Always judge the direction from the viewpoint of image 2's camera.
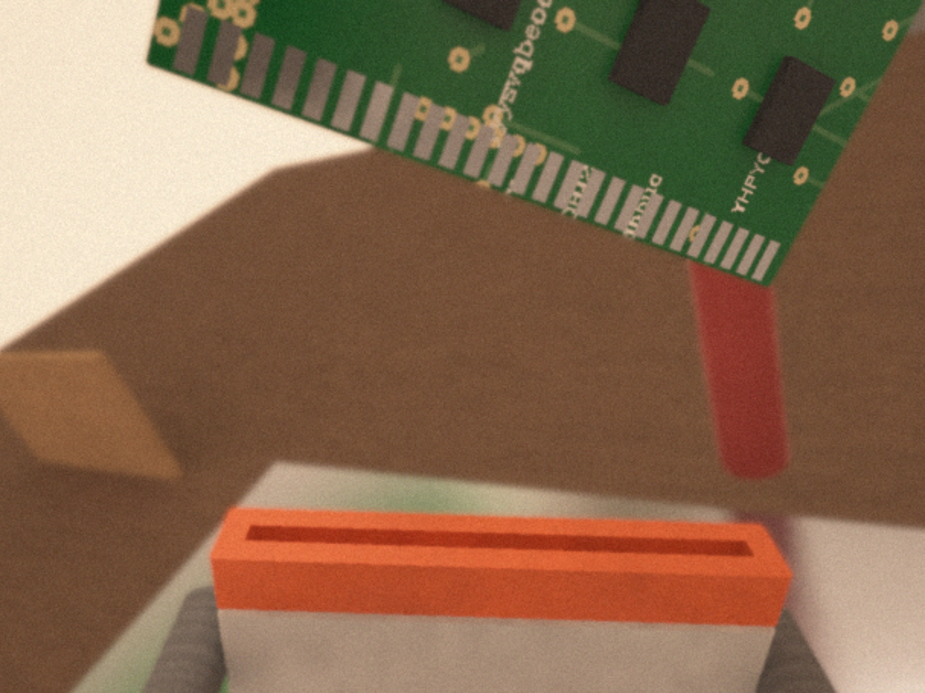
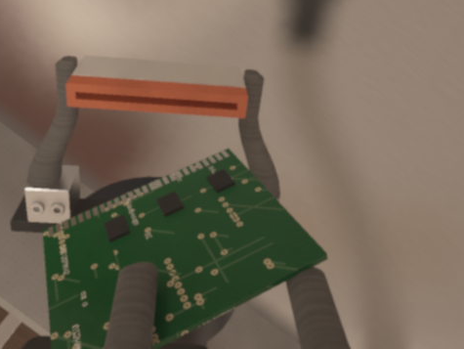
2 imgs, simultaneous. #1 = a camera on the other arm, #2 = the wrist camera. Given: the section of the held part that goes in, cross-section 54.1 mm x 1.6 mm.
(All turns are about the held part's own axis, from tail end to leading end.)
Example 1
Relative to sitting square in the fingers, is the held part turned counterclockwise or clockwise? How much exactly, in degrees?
counterclockwise, 17.9°
